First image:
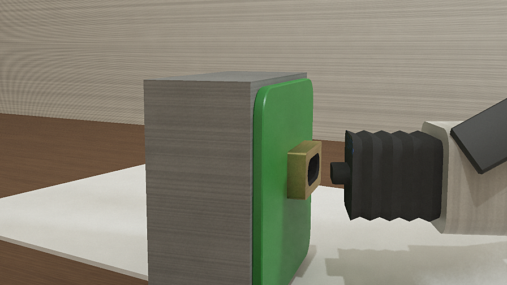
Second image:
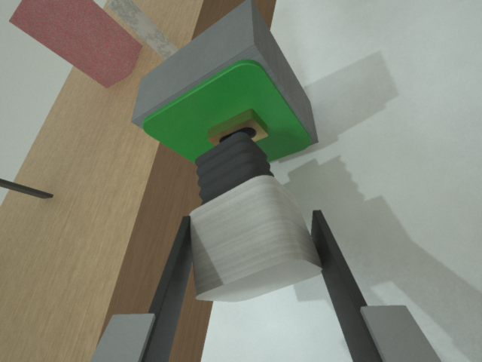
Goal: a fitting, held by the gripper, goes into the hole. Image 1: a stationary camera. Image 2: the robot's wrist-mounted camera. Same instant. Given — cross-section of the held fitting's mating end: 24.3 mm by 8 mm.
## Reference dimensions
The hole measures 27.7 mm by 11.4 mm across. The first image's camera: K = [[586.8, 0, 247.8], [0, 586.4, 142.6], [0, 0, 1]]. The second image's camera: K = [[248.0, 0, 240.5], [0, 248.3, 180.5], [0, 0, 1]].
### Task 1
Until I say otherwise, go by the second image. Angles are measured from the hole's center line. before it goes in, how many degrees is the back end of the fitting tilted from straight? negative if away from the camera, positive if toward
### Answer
+8°

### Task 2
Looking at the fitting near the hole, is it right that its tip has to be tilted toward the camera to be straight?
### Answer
Yes

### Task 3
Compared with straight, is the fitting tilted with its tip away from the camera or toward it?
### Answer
It's tilted with its tip away from the camera.

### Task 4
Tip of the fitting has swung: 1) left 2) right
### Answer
1

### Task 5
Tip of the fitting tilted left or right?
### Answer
Left

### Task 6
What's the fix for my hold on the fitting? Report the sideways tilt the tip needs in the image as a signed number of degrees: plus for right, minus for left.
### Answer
10°

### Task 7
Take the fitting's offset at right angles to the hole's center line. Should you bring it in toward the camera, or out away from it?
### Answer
In toward the camera

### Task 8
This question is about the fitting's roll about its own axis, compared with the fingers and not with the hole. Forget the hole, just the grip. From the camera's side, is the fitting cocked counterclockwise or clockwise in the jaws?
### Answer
counterclockwise

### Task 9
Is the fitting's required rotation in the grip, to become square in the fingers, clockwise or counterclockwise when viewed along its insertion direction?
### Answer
Clockwise

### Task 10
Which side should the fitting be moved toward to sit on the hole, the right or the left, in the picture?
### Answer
right

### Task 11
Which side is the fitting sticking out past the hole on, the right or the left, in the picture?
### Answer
left

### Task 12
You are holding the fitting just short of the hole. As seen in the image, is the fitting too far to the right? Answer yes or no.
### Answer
No
